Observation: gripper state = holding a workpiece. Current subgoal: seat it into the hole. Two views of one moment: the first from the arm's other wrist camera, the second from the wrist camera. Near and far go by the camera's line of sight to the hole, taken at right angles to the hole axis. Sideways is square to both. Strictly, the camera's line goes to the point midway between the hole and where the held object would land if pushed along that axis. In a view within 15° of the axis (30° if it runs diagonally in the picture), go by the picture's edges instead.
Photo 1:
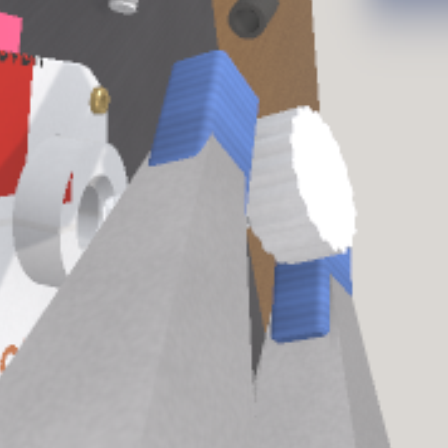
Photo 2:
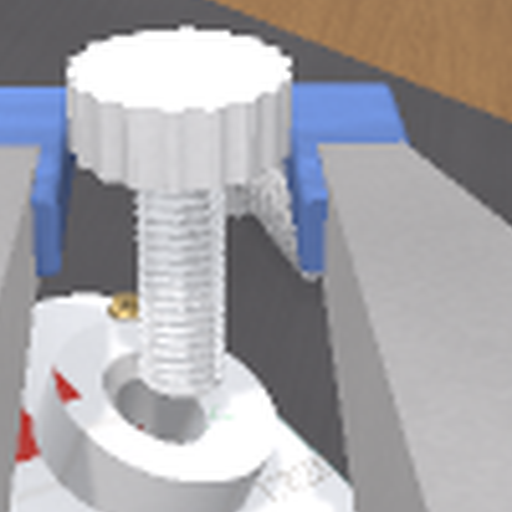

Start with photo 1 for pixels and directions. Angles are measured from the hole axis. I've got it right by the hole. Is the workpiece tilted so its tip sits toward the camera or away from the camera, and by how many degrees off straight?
Tip away from the camera, 13°

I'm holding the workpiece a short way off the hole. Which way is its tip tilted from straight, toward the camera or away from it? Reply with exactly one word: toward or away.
away

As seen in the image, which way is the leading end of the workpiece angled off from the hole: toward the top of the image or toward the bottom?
bottom

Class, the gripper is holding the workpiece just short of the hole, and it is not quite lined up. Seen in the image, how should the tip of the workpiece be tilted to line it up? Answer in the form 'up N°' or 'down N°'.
up 16°
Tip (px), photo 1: [117, 223]
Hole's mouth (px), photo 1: [97, 218]
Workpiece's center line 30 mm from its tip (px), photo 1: [318, 180]
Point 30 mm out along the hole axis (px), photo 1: [313, 243]
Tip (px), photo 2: [182, 375]
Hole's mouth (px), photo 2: [167, 397]
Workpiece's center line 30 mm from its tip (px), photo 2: [179, 77]
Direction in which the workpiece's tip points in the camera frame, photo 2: [0.01, 0.96, 0.29]
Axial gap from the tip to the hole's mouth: 2.9 mm
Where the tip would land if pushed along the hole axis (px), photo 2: [171, 398]
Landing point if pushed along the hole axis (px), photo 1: [98, 220]
